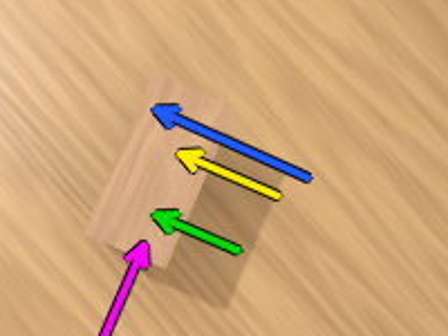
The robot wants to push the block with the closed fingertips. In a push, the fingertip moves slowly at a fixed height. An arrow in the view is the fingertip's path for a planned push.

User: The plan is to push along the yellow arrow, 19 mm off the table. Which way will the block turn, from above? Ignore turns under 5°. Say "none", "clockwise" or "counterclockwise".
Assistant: counterclockwise
